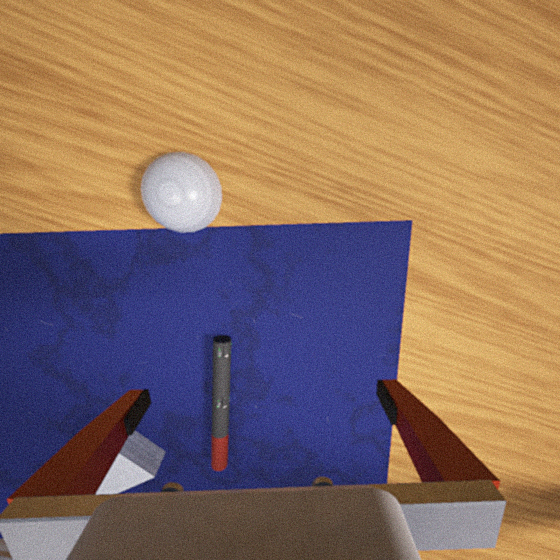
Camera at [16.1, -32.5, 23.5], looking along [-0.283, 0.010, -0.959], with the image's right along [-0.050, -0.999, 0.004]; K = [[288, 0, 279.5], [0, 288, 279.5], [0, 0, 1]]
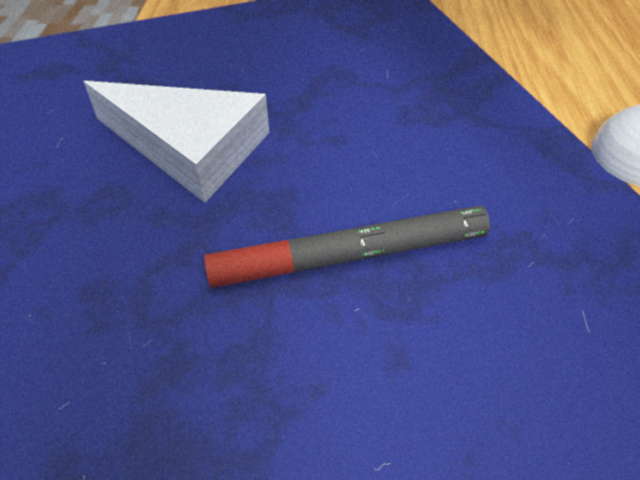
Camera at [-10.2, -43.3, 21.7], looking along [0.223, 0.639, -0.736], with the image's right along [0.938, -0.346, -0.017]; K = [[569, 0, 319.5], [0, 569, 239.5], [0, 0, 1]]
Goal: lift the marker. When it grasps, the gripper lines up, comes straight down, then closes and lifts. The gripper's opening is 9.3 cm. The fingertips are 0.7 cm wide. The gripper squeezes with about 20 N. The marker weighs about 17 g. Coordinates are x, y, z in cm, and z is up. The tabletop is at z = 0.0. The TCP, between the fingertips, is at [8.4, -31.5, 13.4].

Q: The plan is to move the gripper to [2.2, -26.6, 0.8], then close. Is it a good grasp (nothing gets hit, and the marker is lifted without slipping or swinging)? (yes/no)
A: yes
